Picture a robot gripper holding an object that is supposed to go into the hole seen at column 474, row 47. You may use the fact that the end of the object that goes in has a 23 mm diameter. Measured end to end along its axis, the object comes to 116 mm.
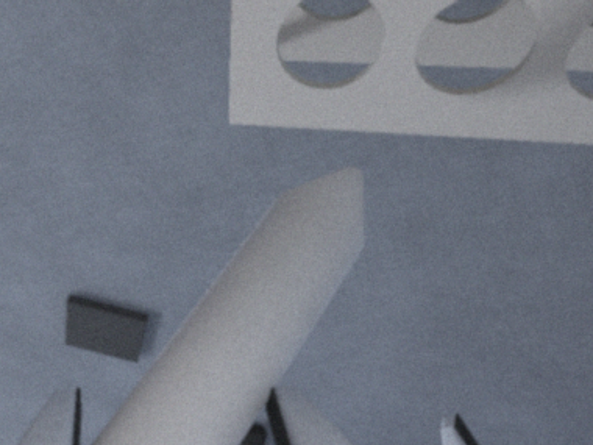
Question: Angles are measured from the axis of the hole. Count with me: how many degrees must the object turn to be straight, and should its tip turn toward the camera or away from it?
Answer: 7 degrees, toward the camera.
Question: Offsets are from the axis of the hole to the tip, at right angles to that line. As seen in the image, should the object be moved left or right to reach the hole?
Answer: Right
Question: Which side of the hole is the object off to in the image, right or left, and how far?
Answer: Left, 25.2 mm
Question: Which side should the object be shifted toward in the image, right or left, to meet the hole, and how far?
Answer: Right, 25.2 mm
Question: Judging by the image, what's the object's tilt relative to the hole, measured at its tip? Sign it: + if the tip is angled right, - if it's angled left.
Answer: 19°
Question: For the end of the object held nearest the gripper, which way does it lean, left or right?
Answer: left
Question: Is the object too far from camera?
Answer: Yes
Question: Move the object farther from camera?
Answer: No
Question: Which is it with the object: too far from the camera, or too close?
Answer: Too far from the camera, 18.4 mm.
